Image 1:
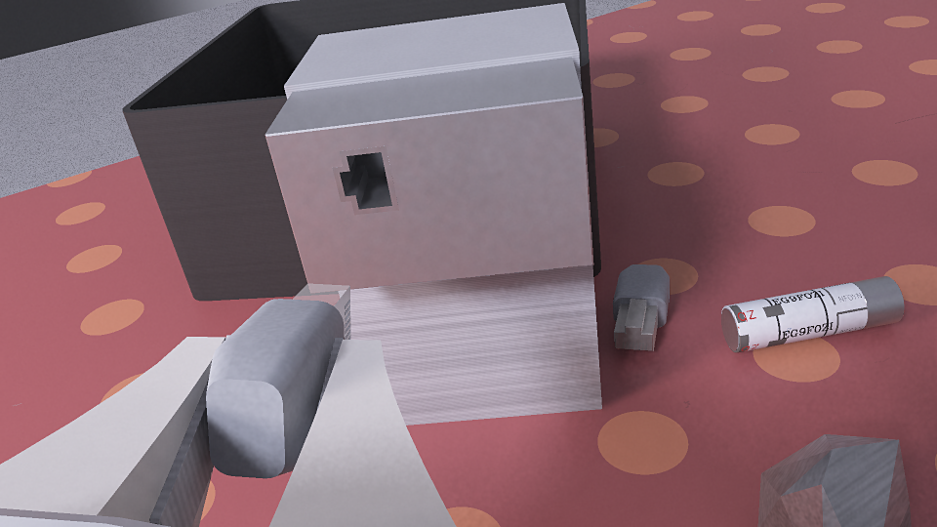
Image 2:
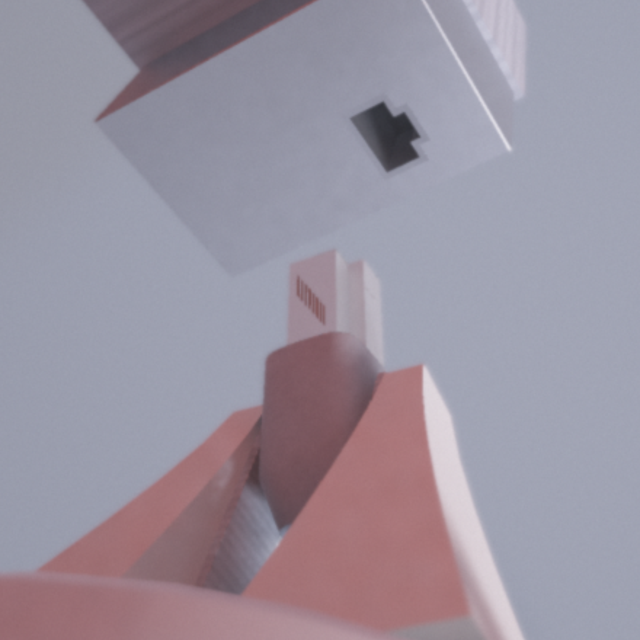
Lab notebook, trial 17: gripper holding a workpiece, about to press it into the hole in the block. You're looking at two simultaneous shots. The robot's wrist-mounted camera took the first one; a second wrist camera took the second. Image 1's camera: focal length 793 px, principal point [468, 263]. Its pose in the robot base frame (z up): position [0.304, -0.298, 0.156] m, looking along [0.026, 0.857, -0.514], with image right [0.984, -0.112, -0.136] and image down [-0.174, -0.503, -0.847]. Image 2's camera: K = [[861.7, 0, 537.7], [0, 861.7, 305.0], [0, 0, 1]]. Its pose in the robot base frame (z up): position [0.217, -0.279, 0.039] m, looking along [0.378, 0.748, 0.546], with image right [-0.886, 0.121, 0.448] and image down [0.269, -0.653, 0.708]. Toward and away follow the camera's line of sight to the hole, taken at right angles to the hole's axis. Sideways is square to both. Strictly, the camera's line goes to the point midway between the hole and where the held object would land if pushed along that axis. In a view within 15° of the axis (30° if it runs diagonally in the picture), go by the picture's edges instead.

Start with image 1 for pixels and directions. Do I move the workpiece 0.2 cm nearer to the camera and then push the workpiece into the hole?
No. Swing the workpiece's rear end 8° to the right and 14° further from the camera, pivoting on its leading end. Turn it 8° anticlockwise, as seen from its rear end. Then make that move, and guide it straight in.
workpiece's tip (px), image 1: [330, 319]
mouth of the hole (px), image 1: [369, 181]
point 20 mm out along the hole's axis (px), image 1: [355, 228]
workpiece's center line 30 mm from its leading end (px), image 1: [266, 402]
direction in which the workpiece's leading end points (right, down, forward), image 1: [0.09, -0.27, 0.96]
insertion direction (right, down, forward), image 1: [0.03, -0.52, 0.85]
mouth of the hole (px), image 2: [385, 137]
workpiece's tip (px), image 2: [334, 280]
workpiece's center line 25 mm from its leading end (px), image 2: [335, 443]
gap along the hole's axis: 4.6 cm
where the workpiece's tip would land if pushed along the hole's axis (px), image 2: [381, 128]
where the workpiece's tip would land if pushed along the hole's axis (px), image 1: [369, 189]
